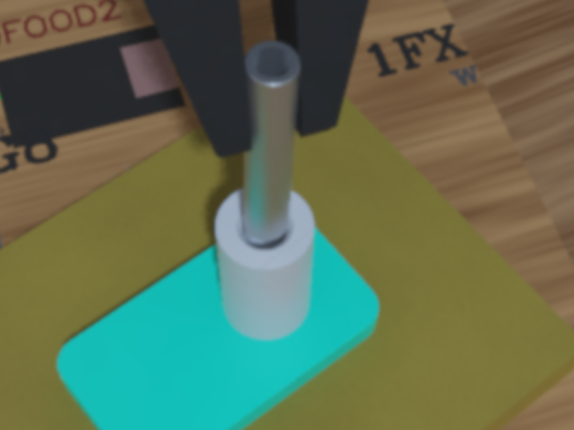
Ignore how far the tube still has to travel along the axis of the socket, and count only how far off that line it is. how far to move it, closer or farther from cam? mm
farther, 0.7 mm
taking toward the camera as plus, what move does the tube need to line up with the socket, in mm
-0.7 mm
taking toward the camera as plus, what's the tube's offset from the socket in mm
+0.7 mm
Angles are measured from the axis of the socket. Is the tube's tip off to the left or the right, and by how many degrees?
The left, 2°
